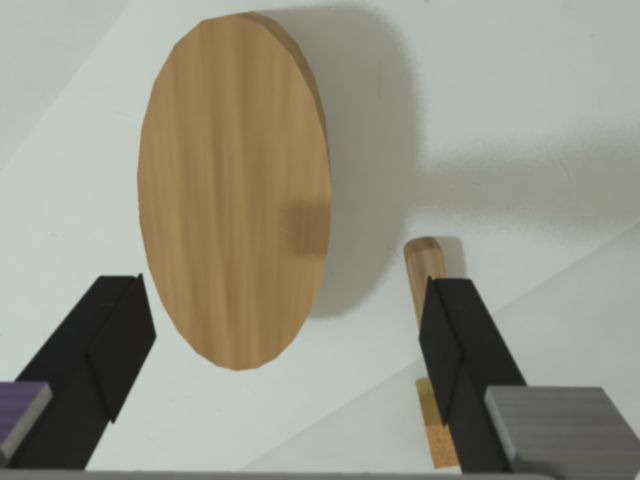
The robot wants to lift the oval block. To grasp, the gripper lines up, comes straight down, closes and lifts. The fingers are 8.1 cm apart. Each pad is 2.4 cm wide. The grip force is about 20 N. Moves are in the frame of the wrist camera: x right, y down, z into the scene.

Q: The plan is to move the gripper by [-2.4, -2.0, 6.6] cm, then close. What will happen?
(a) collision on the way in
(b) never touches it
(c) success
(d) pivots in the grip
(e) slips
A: c

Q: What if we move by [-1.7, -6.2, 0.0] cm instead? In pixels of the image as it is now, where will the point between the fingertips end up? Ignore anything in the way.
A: [228, 98]

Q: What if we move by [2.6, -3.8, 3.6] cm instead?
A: [363, 192]

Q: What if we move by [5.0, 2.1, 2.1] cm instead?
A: [437, 357]

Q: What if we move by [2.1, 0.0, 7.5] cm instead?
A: [344, 282]

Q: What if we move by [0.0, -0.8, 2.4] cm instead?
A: [291, 272]

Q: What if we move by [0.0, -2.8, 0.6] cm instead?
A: [287, 213]
